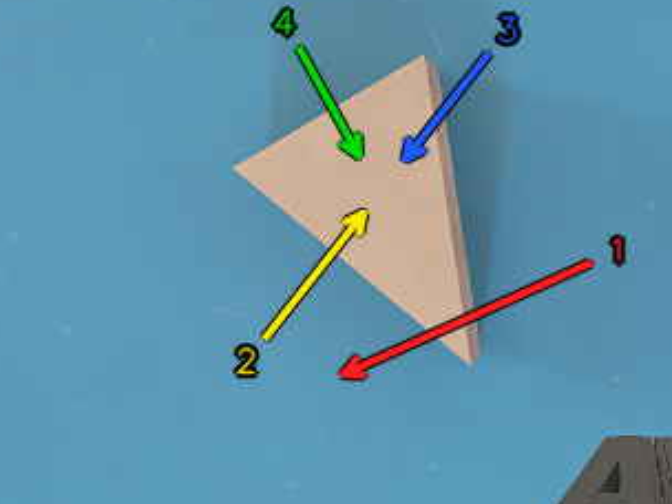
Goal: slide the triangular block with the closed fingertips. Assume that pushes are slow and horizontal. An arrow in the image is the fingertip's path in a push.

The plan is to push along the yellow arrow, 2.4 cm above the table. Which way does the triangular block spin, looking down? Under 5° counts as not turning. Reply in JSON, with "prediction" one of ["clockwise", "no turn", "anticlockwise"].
{"prediction": "no turn"}
